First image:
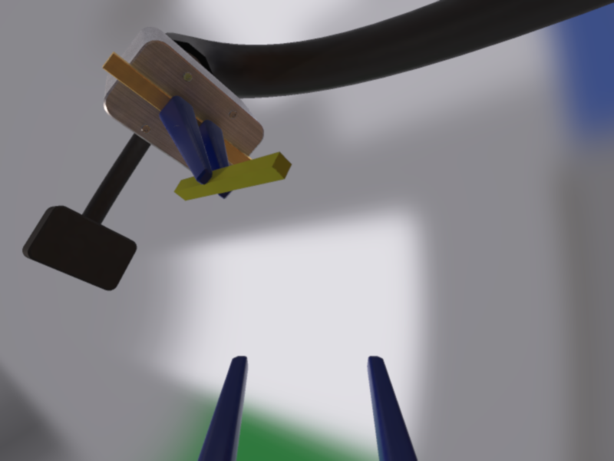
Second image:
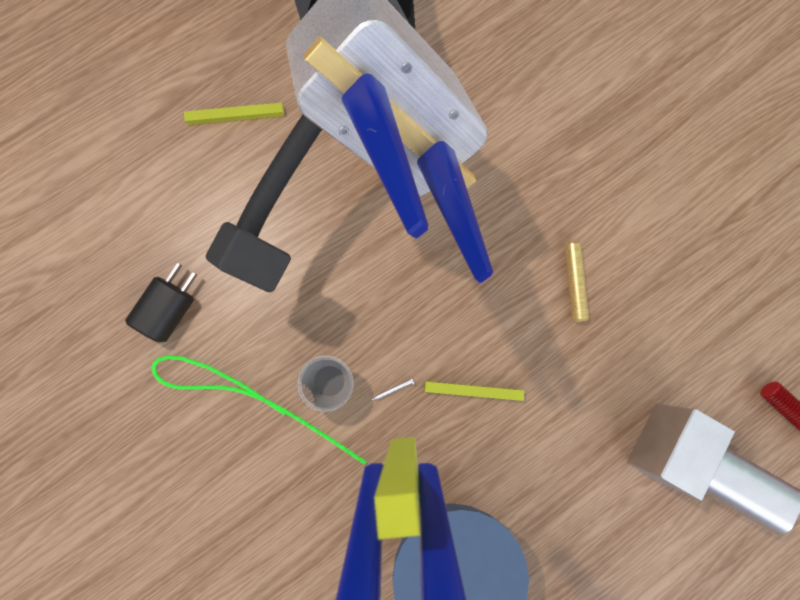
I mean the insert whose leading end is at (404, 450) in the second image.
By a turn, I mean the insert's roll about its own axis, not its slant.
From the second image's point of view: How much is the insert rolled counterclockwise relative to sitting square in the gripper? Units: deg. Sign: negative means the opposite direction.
+6
